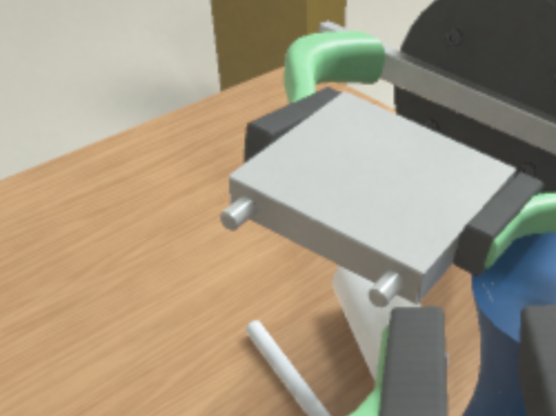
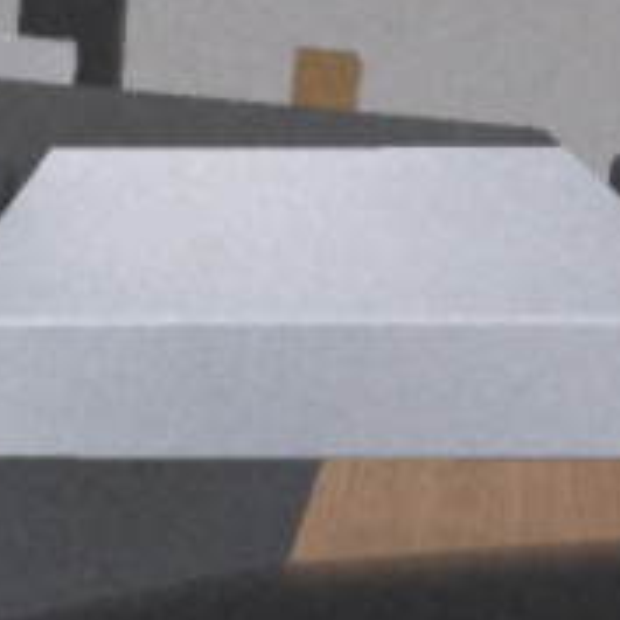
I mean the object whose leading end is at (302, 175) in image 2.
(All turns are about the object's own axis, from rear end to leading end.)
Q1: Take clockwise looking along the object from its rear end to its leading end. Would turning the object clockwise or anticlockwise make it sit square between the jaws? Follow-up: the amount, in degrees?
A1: 0 deg
